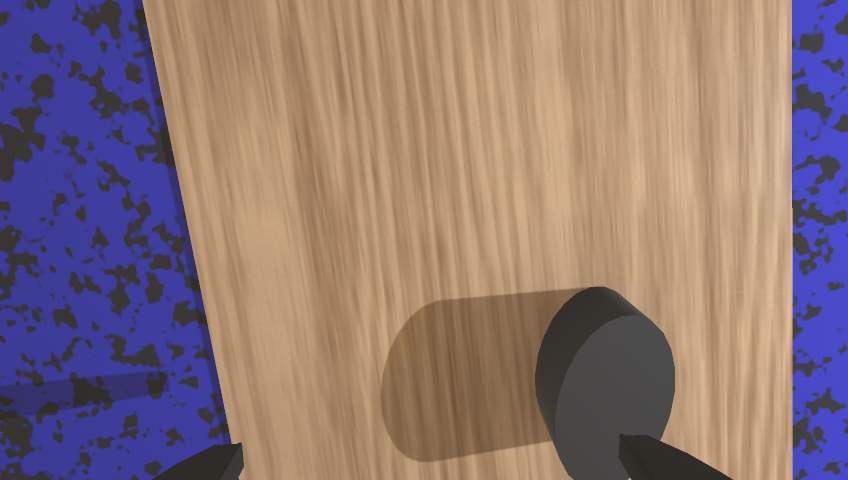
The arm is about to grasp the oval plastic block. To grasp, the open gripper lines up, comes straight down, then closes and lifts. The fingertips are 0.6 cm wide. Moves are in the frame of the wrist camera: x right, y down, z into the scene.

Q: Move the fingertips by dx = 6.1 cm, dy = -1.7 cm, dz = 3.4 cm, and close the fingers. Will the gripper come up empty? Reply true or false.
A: true

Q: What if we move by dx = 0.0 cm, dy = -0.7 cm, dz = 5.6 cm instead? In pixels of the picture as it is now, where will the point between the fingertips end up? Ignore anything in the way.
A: (428, 370)

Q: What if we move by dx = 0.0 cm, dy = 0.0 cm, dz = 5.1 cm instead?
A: (429, 394)
